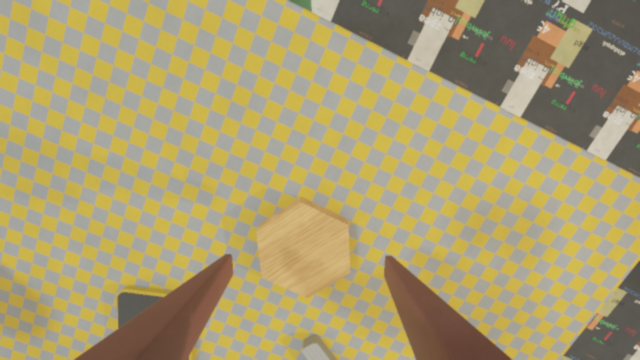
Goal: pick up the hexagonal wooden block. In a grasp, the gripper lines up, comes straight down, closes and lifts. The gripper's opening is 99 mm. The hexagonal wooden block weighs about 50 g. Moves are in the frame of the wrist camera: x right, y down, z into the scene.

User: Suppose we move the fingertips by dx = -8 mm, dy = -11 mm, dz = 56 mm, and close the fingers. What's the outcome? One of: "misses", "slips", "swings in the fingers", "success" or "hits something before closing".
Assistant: success

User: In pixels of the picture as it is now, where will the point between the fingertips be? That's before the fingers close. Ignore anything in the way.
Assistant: (303, 229)

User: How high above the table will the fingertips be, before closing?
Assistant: 4 mm

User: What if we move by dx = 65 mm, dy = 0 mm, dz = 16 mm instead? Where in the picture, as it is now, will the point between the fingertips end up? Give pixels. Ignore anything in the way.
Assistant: (399, 256)

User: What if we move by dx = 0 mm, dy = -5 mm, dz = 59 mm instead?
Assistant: (311, 235)

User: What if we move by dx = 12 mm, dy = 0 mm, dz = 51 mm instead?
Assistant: (325, 243)

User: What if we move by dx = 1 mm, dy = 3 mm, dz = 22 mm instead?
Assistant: (311, 258)

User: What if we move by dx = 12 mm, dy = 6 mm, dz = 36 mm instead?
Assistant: (325, 256)

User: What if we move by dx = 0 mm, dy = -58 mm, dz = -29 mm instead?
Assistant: (305, 175)

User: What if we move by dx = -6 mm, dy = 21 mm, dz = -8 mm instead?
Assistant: (297, 303)
